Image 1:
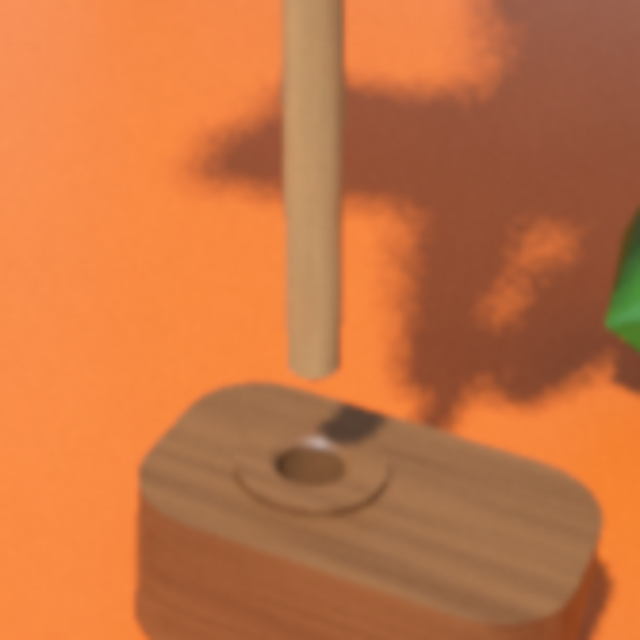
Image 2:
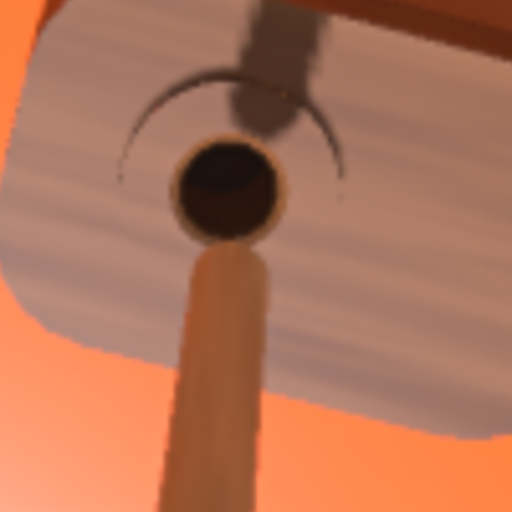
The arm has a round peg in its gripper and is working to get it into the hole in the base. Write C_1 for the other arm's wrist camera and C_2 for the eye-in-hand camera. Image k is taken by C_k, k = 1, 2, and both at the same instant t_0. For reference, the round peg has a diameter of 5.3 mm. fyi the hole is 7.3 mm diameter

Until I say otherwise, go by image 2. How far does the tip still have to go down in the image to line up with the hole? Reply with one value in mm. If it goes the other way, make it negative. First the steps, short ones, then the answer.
Tip at (230, 275), hole at (228, 192)
Gap along the axis ≈ 13.1 mm
Pushed straight in, it lands at (223, 229)
Its miss has a component of 37.2 px down in the image
Scale that way ≈ 13.63 px/mm
Offset = 37.2 / 13.63 = 2.7 mm
Answer: -2.7
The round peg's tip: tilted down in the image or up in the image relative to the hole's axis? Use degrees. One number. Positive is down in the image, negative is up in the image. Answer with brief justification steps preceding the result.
Tip at (230, 275)
30 mm back along its center line: (211, 456)
If it were straight, that would be at (250, 412)
The difference has a component of 45.0 px down in the image
At about 16.85 px/mm, that's 45.0 / 16.85 = 2.7 mm
Its back end leans asin(2.7 / 30) = 5° that way, so its tip points up in the image
Answer: -5
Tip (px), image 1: (314, 368)
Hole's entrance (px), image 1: (311, 461)
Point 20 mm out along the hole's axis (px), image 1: (327, 293)
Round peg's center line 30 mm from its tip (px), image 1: (313, 89)
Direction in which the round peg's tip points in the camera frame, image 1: [0.02, 0.78, 0.62]
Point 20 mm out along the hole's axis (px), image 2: (240, 261)
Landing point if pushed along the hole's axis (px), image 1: (303, 476)
